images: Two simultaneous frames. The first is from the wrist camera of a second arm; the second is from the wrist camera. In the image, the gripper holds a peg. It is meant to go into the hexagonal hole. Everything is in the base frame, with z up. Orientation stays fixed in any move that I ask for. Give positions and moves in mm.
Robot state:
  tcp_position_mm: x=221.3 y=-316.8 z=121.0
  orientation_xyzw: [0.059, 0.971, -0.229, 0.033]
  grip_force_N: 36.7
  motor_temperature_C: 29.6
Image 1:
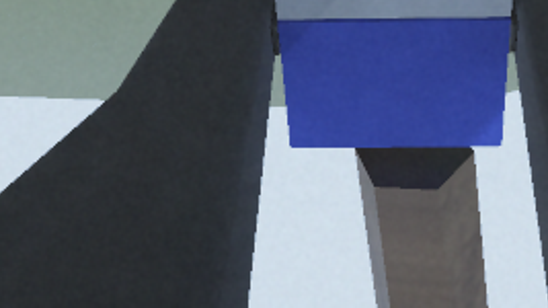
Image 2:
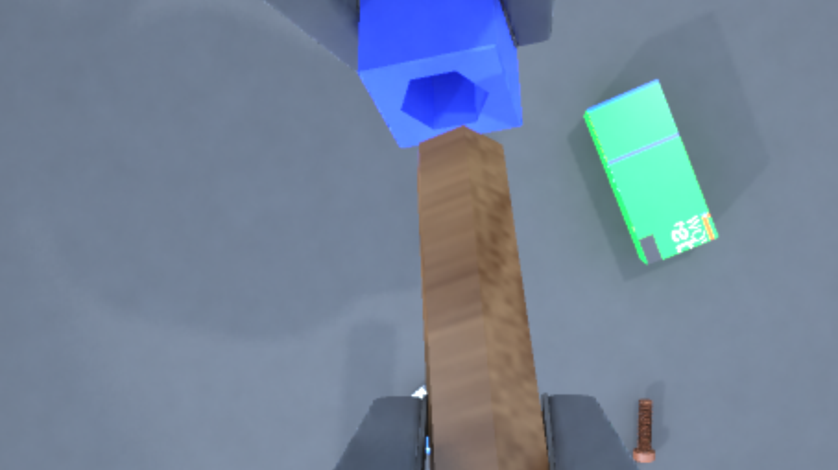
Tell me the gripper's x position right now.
221.3 mm
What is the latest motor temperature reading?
29.6 C
